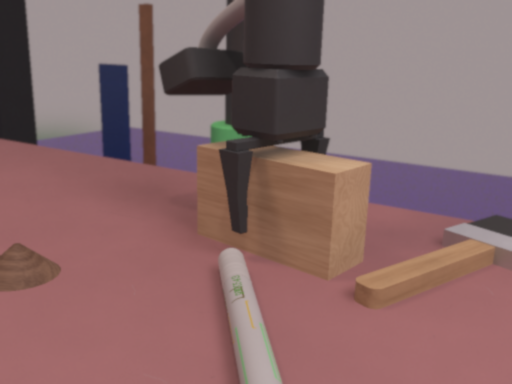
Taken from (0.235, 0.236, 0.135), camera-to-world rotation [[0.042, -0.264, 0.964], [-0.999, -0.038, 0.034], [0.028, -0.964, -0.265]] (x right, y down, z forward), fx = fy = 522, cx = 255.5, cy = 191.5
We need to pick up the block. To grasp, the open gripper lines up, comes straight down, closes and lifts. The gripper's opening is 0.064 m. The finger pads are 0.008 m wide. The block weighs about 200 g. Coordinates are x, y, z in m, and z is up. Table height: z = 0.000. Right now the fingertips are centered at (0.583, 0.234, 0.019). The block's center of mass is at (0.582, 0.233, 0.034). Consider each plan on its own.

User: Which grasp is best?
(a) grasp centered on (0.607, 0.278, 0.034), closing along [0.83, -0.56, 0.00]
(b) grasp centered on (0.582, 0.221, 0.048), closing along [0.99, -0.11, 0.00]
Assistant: (a)

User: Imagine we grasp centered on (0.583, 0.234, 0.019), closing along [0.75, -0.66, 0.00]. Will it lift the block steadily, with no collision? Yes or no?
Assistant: Yes

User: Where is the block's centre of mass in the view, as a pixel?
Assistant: (277, 201)

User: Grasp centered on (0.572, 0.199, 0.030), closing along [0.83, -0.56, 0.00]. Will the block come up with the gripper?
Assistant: No
